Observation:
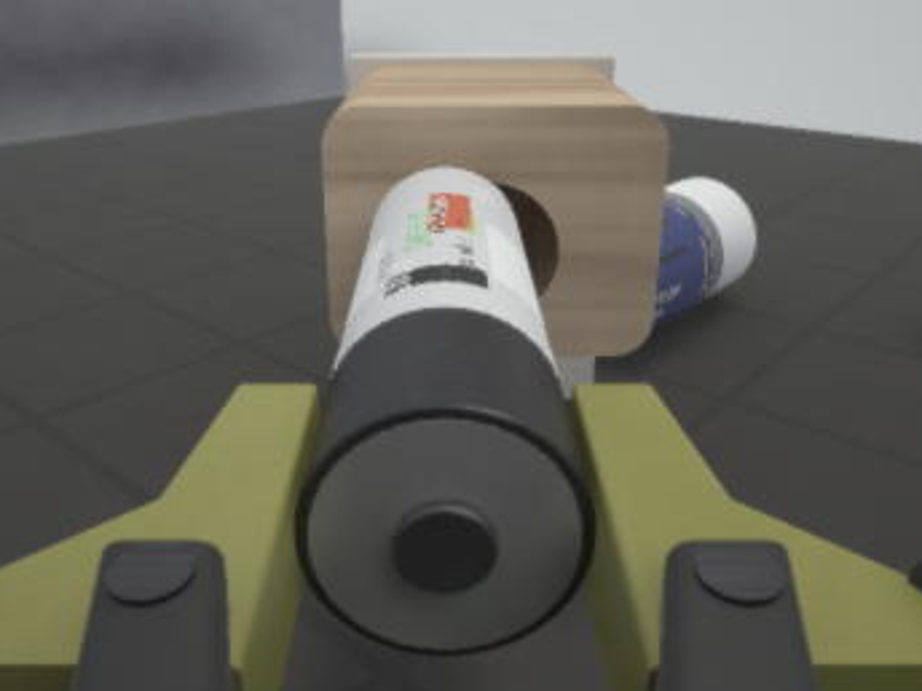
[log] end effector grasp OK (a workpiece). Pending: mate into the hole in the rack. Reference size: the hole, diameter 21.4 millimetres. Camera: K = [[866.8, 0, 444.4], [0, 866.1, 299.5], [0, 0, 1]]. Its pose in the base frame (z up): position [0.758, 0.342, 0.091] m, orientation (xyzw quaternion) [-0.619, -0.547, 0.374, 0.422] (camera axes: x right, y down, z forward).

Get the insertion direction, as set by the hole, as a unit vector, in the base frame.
[-0.99, 0.12, 0.00]

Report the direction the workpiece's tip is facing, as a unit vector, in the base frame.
[-0.99, 0.12, 0.00]

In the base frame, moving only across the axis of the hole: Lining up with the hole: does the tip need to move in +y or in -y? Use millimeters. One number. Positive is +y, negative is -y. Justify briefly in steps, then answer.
Move right ≈ 5.8 mm, along [0.12, 0.99, 0.08]
Move away from the camera ≈ 3.2 mm, along [0.01, 0.08, -1.00]
y: 5.8 × 0.99 + 3.2 × 0.08 = 6.0 mm
Final answer: +6.0

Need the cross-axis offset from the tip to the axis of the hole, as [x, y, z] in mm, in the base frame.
[0.7, 6.0, -2.7]

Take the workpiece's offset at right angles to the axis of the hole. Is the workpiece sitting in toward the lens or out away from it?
in
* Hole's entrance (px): (486, 253)
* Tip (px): (444, 238)
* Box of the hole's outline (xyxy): [413, 183, 559, 320]
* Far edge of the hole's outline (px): (490, 320)
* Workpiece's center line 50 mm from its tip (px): (444, 403)
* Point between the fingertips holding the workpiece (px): (444, 440)
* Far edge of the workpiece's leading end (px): (450, 305)
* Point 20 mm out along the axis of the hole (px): (493, 304)
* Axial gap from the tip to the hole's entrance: 1.2 mm
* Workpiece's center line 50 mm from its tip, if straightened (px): (444, 403)
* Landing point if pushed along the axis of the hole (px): (444, 236)
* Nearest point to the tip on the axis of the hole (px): (486, 256)
